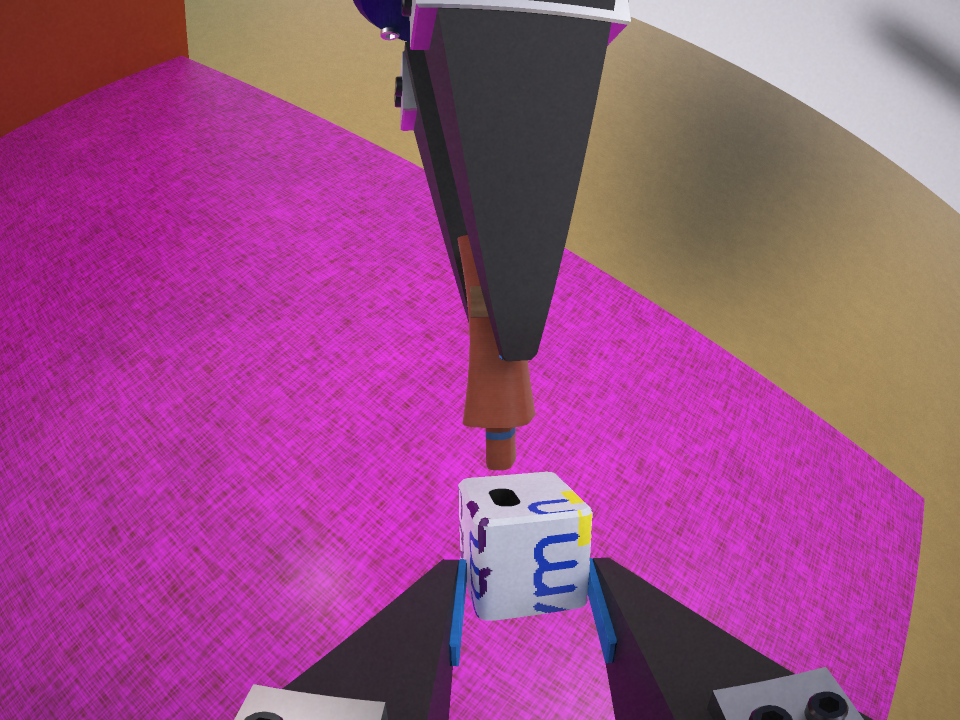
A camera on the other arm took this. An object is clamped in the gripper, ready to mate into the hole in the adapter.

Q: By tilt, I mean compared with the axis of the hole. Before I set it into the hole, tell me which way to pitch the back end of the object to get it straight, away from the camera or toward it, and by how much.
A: Toward the camera by 2°
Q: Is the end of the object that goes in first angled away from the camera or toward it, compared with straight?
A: toward
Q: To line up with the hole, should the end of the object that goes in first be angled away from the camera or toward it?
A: away
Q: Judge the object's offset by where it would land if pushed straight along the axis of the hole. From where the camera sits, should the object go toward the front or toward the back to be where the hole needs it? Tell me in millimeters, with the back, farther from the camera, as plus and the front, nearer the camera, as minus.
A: -2.1 mm
